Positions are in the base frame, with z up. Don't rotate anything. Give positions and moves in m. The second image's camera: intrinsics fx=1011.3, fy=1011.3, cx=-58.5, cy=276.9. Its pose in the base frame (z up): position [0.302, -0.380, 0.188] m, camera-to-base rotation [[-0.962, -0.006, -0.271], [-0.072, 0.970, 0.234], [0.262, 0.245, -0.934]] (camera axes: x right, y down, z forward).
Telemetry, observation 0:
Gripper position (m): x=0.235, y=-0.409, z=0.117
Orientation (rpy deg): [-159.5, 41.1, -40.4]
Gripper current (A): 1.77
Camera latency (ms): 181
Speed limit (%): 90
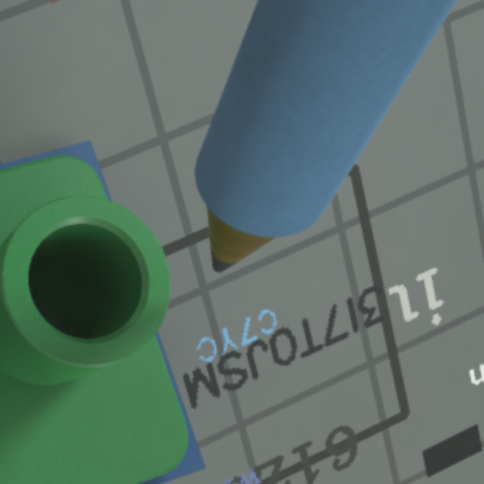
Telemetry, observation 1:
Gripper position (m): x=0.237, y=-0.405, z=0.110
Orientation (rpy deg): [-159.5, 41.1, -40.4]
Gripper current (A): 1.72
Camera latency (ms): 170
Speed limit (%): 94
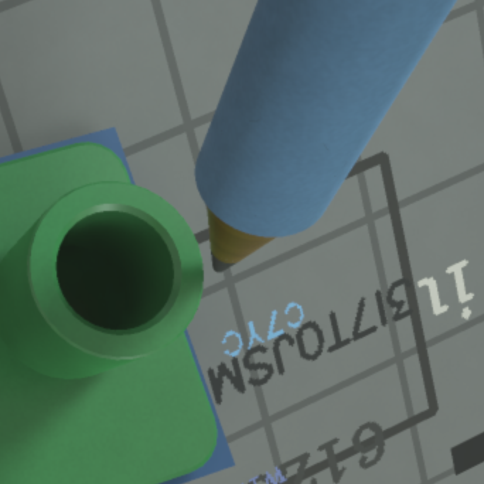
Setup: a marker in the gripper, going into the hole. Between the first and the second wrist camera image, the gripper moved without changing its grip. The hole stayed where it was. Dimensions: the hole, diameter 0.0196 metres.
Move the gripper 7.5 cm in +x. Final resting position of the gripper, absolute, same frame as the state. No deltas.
x=0.312, y=-0.405, z=0.110
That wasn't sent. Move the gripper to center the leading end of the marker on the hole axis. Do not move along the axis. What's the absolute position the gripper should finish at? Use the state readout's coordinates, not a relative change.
x=0.254, y=-0.404, z=0.108
